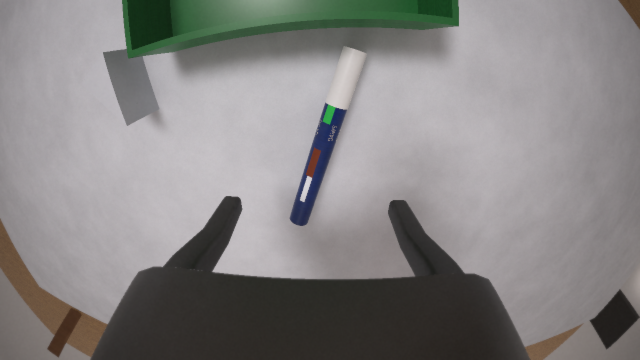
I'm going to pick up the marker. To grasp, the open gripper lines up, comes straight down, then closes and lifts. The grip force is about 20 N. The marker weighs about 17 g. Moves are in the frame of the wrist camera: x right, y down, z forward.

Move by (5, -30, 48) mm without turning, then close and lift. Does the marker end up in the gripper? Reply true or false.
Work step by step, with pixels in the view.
Open fingertips: (269, 153) and (377, 156)
Their height above the table: 24 mm
Way in: clear.
Between the pads: nothing. They close 8 mm short of it.
Answer: false
